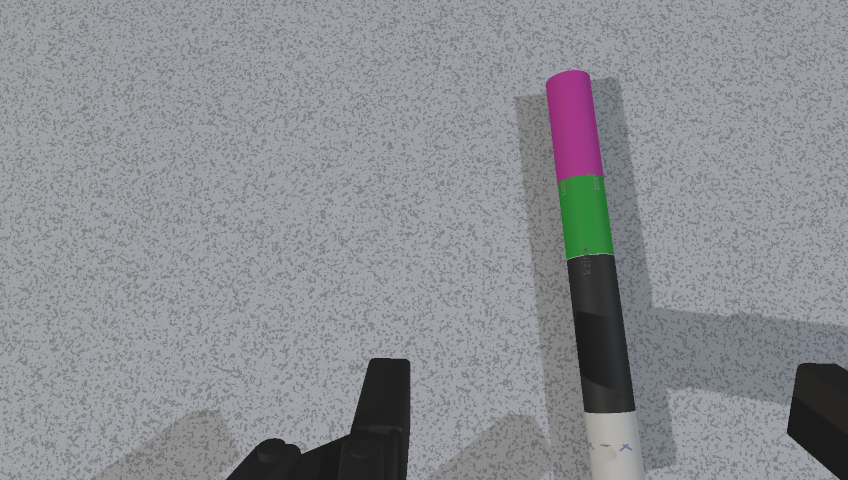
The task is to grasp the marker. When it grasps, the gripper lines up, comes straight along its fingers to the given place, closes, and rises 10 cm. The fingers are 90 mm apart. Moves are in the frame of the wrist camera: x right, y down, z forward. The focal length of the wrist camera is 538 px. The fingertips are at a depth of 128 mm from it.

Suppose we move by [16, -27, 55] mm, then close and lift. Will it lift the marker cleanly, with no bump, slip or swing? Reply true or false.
true

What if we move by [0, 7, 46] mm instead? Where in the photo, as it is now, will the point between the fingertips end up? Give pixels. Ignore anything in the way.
[553, 375]

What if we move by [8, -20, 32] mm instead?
[592, 298]

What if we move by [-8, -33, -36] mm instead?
[623, 266]
